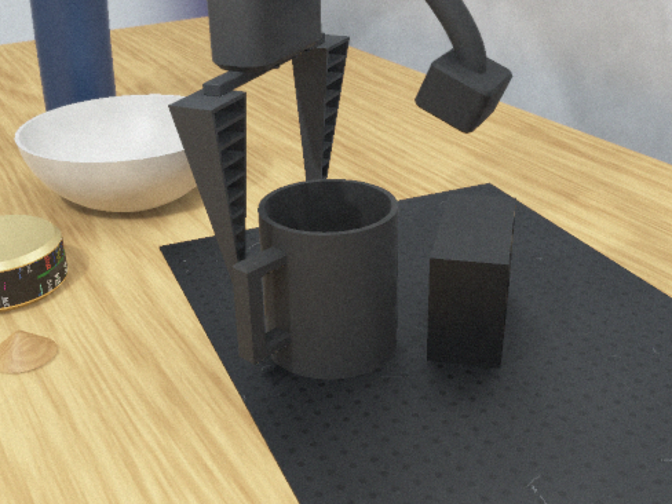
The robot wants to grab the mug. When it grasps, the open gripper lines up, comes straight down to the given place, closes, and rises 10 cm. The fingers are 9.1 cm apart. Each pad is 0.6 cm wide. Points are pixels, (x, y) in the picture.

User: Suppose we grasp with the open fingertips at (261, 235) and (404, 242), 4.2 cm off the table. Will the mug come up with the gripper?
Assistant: No.
